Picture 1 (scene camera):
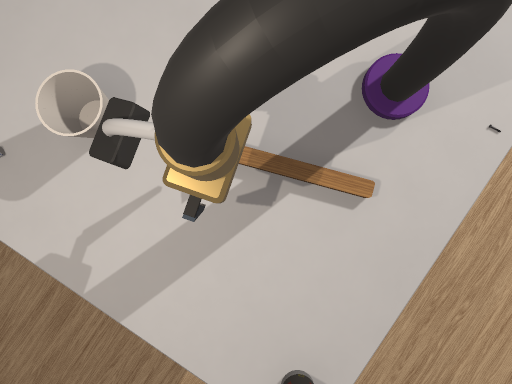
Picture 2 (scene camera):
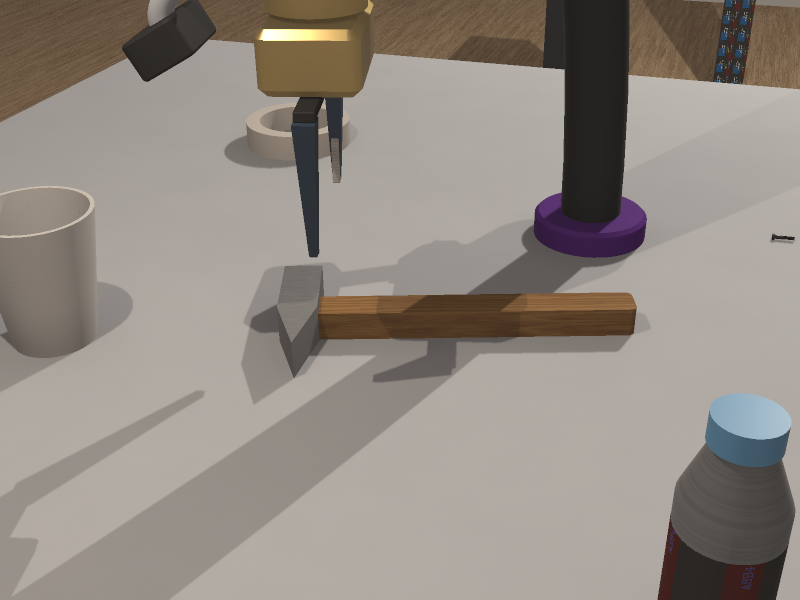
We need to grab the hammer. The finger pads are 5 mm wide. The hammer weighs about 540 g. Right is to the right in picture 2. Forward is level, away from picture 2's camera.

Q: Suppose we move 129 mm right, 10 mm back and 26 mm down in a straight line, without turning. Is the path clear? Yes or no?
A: Yes
